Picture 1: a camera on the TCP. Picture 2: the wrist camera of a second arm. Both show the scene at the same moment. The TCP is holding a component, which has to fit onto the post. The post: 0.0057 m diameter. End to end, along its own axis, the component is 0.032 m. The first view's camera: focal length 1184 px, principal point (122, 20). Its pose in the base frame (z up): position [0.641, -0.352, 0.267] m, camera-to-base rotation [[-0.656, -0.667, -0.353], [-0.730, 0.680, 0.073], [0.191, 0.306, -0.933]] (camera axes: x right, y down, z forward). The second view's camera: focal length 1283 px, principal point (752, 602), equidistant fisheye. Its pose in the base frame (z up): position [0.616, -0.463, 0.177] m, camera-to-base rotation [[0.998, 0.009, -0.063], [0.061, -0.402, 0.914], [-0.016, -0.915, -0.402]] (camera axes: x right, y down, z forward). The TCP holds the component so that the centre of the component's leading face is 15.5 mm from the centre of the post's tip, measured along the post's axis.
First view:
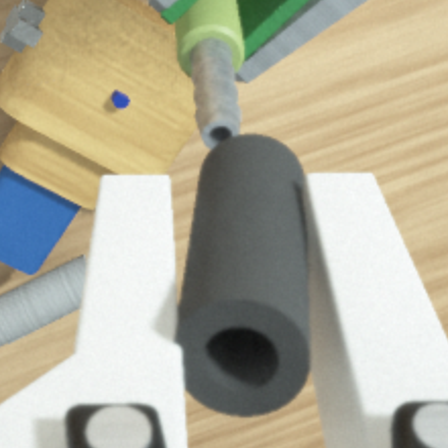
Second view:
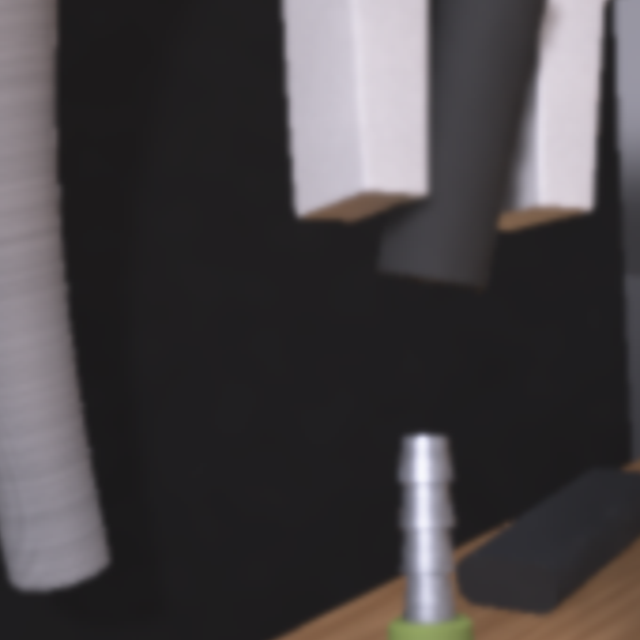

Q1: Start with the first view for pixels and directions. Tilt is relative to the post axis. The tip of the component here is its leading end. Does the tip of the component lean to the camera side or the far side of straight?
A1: It leans to the far side, by 10°.
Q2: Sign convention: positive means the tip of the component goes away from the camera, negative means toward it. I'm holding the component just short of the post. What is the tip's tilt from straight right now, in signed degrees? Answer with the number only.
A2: 10
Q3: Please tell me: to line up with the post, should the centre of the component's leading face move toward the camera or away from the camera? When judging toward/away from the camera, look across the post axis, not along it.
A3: Away
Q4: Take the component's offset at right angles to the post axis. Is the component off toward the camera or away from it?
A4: toward
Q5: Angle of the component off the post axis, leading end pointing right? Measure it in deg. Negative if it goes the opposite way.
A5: 6
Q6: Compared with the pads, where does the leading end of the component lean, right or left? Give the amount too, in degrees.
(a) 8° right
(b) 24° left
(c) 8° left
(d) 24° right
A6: a
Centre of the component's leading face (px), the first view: (251, 180)
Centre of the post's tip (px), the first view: (220, 136)
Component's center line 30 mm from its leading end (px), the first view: (241, 347)
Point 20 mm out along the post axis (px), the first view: (233, 243)
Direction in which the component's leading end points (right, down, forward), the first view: [0.13, -0.33, 0.94]
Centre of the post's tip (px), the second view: (425, 437)
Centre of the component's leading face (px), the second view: (430, 282)
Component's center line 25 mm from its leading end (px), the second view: (482, 39)
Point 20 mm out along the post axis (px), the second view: (424, 243)
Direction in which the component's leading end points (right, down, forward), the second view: [-0.20, 0.97, 0.17]
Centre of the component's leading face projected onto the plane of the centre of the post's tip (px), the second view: (431, 437)
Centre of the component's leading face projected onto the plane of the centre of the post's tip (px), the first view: (239, 102)
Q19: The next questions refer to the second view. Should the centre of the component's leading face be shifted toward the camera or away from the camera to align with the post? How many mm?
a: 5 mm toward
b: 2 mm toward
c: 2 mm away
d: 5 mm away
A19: d
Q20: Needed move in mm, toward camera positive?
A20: -5 mm
